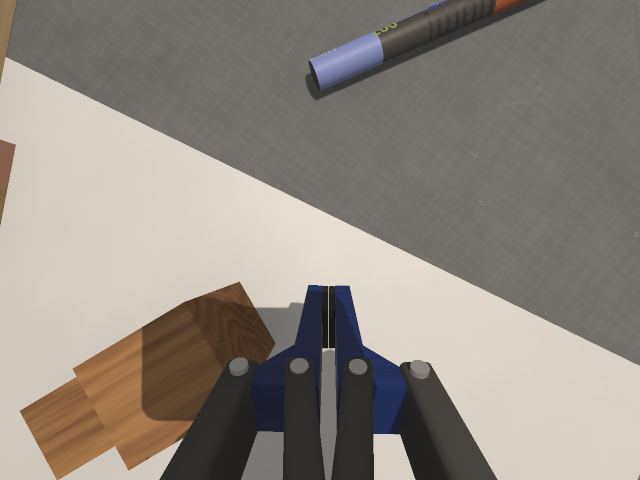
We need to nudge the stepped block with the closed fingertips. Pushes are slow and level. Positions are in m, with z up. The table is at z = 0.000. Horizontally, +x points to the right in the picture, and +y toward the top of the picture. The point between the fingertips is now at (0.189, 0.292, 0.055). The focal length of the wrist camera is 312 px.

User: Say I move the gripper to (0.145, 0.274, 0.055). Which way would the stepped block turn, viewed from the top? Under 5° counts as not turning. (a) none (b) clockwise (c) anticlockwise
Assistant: a

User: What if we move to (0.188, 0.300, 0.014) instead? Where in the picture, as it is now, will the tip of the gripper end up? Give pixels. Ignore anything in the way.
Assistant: (326, 274)

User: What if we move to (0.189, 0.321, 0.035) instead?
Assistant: (328, 231)

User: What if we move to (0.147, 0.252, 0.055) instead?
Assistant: (216, 408)

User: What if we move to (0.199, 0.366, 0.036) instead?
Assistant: (350, 130)

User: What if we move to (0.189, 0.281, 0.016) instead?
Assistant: (328, 311)

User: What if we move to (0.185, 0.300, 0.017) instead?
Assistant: (319, 273)
